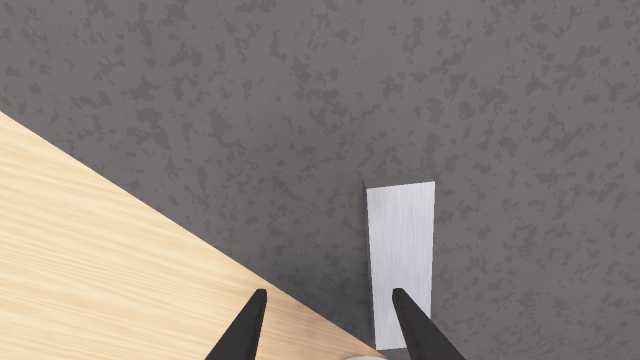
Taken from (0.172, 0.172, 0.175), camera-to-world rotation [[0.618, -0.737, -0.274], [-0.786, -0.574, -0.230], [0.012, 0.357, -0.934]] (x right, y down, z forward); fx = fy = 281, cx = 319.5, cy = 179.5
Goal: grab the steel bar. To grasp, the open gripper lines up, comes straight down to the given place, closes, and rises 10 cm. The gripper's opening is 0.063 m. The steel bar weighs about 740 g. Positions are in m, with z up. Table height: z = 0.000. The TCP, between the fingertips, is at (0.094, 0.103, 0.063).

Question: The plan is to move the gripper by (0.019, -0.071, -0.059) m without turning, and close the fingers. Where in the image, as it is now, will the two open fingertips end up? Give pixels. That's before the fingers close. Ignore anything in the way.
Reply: (374, 264) and (459, 264)

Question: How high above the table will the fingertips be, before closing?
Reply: 0.004 m

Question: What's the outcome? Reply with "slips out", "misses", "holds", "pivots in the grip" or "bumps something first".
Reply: bumps something first

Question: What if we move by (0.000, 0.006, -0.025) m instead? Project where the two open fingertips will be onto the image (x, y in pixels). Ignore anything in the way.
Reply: (266, 258) and (374, 257)
